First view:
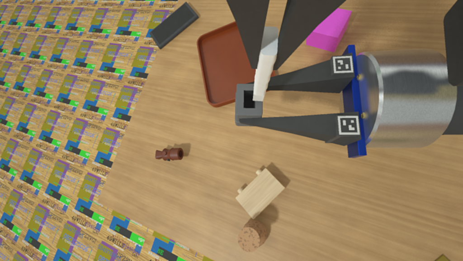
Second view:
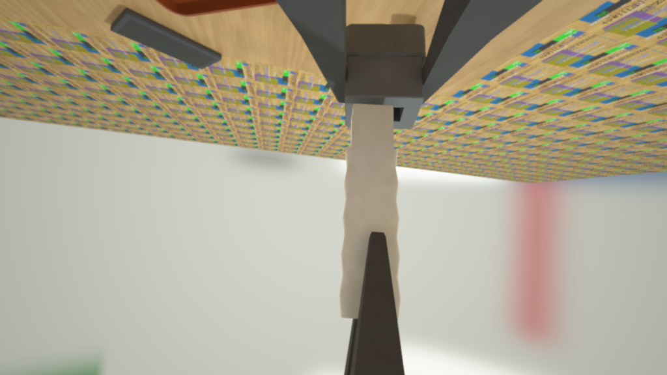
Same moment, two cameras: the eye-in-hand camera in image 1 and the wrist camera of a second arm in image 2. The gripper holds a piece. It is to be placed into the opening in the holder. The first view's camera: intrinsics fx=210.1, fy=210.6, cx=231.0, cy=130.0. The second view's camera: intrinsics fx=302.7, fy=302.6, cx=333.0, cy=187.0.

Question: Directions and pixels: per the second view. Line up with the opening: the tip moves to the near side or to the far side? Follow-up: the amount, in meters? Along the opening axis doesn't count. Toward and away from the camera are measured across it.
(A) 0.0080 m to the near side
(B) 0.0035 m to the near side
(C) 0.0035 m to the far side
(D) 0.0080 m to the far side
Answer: D
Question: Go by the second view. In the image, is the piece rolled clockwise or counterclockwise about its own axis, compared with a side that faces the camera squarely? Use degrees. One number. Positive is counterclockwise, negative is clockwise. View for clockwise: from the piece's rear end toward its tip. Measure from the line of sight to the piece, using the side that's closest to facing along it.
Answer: -7
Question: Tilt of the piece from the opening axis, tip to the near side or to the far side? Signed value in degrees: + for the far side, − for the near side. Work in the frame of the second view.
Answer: 0
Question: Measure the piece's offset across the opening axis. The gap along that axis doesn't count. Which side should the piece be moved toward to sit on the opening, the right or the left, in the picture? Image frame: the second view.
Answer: right
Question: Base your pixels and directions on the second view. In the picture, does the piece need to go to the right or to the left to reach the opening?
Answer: It needs to go to the right.
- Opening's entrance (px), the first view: [249, 99]
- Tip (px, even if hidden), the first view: [258, 93]
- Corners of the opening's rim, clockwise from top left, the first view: [243, 90], [255, 90], [255, 108], [243, 108]
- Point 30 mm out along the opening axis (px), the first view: [251, 85]
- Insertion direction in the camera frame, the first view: [0.04, 0.22, 0.98]
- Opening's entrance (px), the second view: [381, 114]
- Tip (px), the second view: [371, 110]
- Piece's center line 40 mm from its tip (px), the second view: [370, 208]
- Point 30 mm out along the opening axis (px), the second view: [380, 180]
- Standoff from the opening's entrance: 0.0036 m
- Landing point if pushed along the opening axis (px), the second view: [371, 103]
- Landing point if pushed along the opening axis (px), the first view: [258, 94]
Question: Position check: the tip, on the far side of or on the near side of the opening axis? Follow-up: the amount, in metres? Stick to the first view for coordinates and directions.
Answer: Far side, 0.0056 m
